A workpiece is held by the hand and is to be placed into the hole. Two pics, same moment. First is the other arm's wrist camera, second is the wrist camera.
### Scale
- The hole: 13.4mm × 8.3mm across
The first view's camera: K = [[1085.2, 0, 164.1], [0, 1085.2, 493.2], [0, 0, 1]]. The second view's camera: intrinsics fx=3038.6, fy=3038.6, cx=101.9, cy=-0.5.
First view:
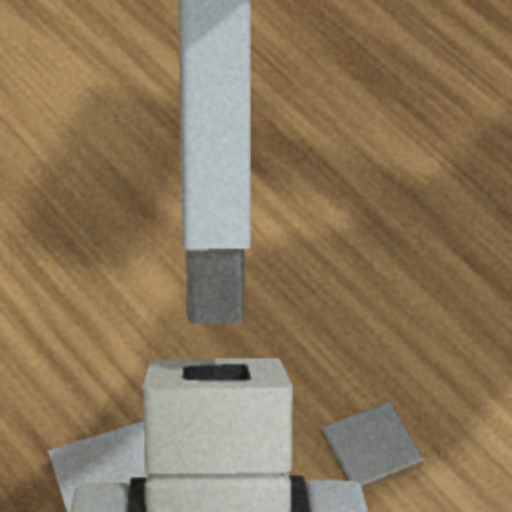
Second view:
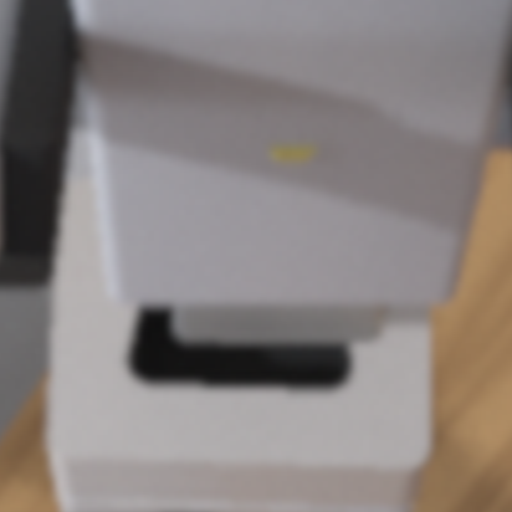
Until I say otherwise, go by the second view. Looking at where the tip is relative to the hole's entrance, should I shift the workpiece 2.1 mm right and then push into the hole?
No. That move goes the wrong way. Shift the workpiece 2.1 mm left. Then guide it straight in.
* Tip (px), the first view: (214, 318)
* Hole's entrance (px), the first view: (216, 372)
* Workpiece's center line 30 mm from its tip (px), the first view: (212, 58)
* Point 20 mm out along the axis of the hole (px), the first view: (215, 204)
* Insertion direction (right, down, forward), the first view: [0.02, 0.96, 0.27]
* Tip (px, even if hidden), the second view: (278, 287)
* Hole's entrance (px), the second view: (240, 321)
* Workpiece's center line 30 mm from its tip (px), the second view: (289, 99)
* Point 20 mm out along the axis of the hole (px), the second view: (242, 211)
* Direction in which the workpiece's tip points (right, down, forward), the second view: [0.04, 0.39, 0.92]
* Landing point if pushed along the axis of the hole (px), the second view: (276, 320)
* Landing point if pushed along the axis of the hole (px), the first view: (214, 369)
